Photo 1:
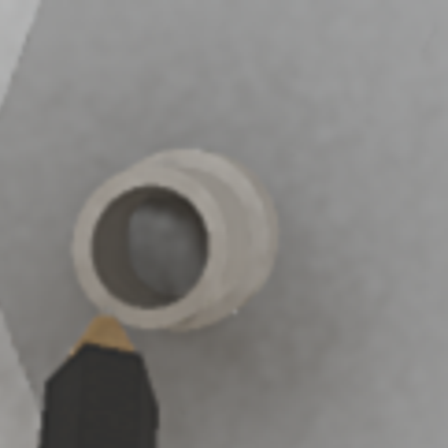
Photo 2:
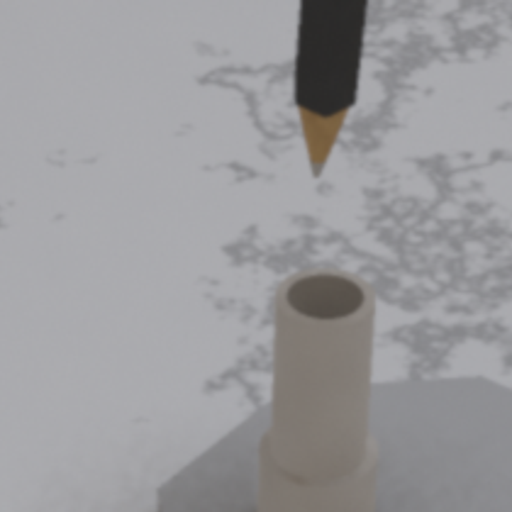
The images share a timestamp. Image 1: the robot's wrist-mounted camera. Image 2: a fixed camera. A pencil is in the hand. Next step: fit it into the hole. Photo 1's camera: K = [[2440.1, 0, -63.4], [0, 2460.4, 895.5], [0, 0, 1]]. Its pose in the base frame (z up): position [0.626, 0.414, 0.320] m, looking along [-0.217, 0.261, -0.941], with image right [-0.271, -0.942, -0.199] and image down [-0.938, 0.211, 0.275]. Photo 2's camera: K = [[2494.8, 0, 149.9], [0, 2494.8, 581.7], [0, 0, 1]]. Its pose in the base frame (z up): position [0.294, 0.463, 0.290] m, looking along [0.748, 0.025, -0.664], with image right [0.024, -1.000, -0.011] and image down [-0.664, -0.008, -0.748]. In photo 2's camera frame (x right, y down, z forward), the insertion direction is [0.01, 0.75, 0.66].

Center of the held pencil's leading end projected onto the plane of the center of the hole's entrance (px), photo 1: (138, 298)
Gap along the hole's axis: 26 mm
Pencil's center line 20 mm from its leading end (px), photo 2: (324, 90)
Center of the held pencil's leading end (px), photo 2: (316, 175)

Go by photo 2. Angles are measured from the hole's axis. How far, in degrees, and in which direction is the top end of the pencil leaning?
2° to the right

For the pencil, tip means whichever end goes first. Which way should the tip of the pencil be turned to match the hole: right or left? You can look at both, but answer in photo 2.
Right

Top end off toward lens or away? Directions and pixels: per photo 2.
toward
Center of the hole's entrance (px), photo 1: (149, 247)
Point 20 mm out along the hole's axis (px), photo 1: (125, 253)
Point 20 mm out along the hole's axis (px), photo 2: (329, 191)
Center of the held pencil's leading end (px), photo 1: (106, 311)
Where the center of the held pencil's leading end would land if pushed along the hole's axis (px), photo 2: (311, 313)
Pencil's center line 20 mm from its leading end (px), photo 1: (101, 395)

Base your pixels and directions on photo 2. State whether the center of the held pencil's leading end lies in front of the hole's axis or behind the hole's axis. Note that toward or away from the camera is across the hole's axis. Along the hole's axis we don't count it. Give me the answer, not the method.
In front
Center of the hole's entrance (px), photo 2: (325, 296)

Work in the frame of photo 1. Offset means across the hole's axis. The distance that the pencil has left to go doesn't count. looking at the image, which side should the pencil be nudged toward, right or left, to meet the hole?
right

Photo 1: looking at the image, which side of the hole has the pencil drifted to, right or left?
left
